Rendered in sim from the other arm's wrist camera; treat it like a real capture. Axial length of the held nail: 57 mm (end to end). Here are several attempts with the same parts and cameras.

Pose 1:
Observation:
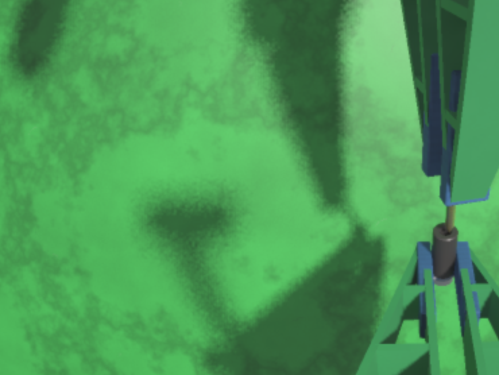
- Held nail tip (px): [449, 231]

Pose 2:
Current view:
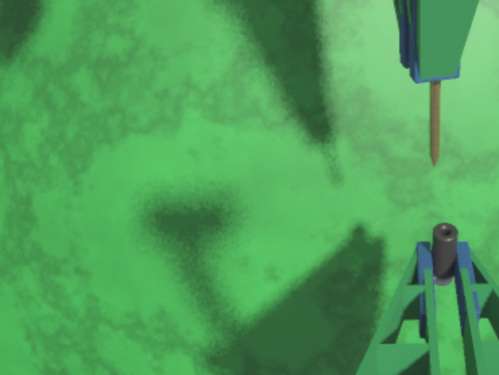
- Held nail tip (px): [434, 167]

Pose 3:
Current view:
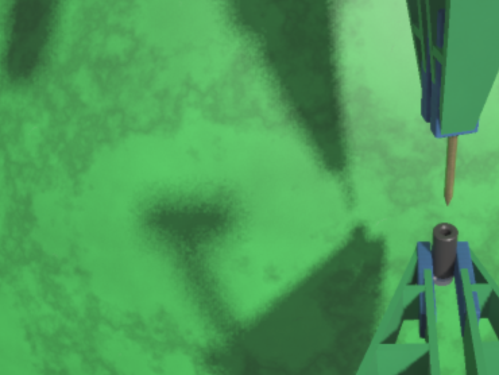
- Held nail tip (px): [447, 206]

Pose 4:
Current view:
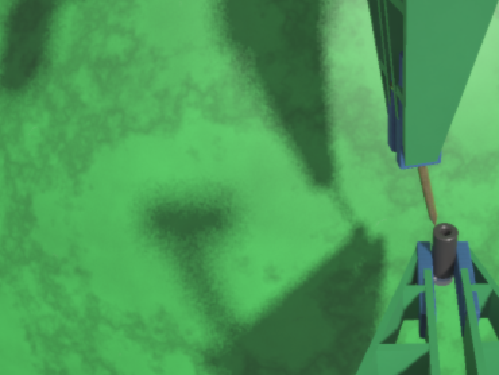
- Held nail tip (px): [435, 225]

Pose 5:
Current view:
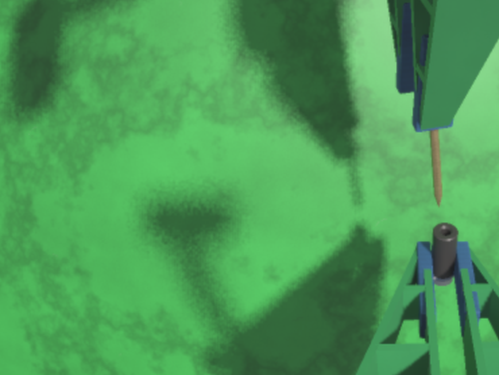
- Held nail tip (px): [438, 206]

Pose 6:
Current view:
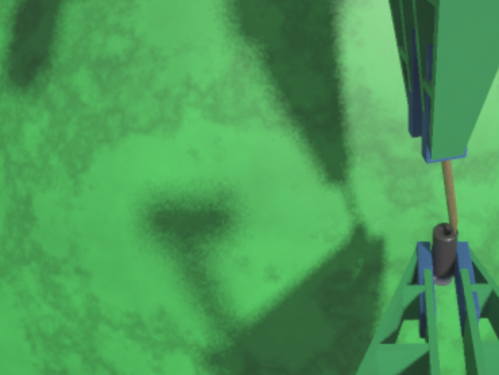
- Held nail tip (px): [454, 233]

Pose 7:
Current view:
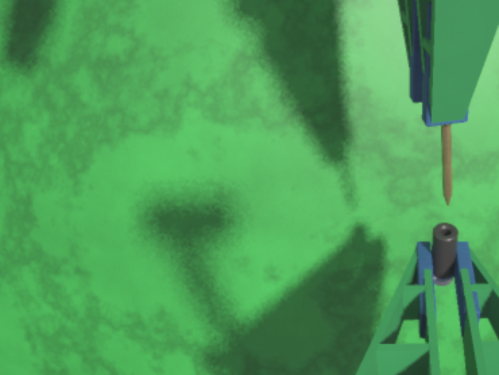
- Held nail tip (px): [447, 206]

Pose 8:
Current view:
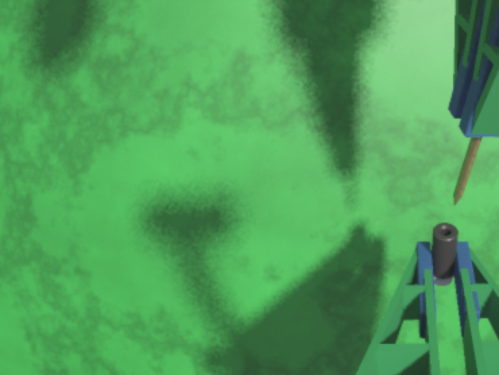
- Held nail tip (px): [454, 205]
